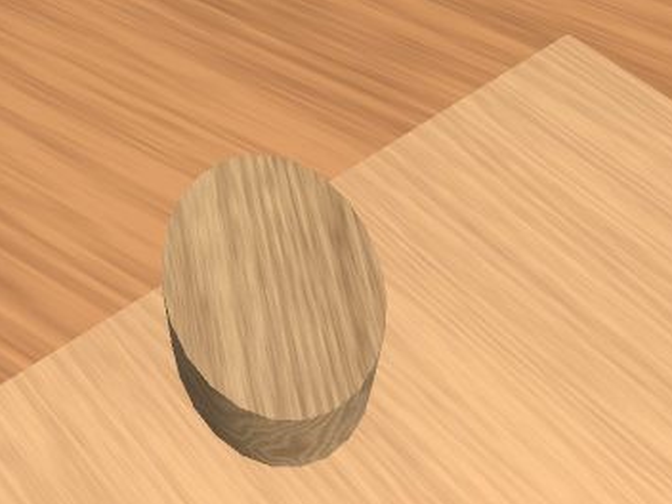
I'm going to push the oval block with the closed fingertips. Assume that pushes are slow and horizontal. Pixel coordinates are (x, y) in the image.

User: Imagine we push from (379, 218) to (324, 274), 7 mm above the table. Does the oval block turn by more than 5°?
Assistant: No.
